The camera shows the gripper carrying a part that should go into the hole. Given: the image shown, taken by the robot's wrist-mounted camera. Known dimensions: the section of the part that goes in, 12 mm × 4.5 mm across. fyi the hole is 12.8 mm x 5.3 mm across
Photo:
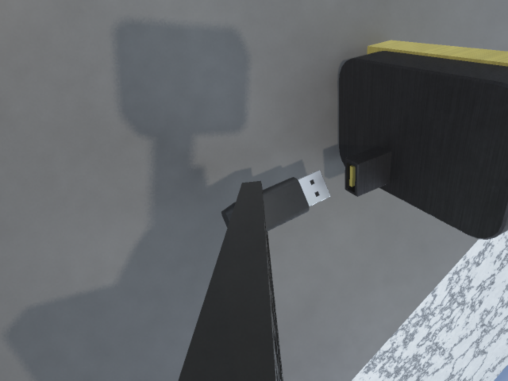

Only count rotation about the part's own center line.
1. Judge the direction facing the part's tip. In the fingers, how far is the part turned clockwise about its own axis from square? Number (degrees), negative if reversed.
31
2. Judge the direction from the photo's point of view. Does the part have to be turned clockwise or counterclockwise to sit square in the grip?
Clockwise
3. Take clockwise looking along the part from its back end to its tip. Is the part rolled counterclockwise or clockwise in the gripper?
Counterclockwise
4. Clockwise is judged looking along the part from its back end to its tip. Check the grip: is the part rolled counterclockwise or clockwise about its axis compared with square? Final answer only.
Counterclockwise
